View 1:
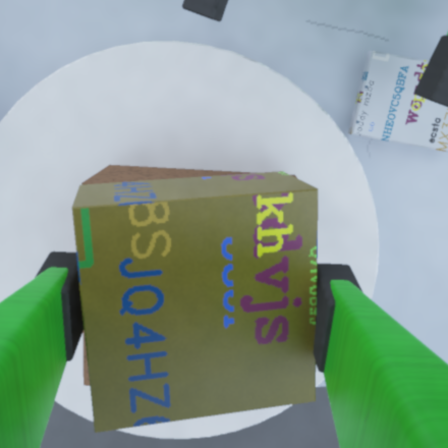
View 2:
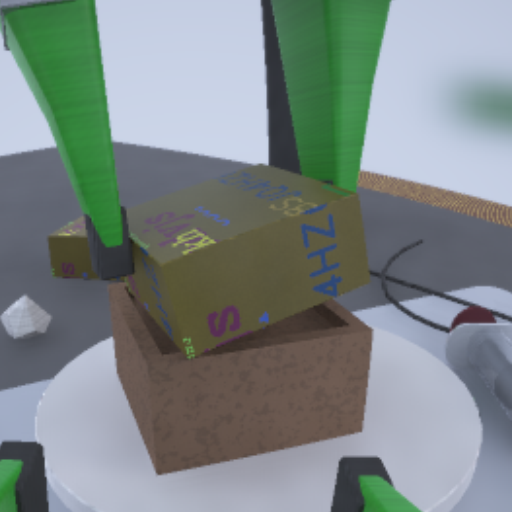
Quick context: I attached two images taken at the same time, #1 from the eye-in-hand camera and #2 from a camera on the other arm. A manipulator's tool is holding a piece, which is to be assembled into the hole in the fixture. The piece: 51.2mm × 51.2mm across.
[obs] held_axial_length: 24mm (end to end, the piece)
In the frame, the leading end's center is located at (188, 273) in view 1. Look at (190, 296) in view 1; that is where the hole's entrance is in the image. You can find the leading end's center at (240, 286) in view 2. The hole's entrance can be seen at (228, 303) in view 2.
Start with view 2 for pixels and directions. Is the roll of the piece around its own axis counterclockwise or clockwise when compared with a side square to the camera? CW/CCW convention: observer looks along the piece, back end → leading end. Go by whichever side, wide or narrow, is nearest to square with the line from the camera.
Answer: Counterclockwise

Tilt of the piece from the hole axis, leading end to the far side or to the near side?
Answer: Far side

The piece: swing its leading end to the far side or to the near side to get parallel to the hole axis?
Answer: Near side
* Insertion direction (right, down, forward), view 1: [0.05, -0.23, 0.97]

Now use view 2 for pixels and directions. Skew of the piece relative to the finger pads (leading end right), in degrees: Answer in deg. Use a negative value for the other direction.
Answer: 10
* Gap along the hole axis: 9 mm

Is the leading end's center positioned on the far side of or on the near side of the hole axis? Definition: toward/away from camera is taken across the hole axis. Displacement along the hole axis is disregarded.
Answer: Near side
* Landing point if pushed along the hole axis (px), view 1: (191, 262)

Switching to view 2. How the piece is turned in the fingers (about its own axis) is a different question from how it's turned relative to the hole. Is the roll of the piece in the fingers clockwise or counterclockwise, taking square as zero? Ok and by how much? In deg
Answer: 5° counterclockwise
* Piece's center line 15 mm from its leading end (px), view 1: (197, 296)
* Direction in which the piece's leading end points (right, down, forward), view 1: [-0.17, -0.22, 0.96]

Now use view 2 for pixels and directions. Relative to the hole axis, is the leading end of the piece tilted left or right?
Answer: Right

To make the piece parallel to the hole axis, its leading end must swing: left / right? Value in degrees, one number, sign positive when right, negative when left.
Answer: -12
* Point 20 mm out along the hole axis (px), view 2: (226, 238)

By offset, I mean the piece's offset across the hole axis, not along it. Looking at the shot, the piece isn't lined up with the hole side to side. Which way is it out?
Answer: Right

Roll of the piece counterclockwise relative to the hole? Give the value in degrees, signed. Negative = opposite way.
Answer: 5

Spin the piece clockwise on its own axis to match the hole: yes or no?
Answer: Yes
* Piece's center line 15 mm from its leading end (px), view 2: (228, 236)
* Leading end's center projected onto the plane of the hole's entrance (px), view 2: (240, 316)

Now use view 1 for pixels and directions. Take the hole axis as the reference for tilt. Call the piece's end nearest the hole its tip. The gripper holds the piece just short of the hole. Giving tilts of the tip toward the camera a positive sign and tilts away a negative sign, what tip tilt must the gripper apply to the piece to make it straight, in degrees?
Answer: +3°

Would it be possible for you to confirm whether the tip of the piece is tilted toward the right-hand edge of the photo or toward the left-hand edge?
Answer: It is tilted toward the left-hand edge.

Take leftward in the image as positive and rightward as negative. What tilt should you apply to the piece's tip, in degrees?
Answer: -12°
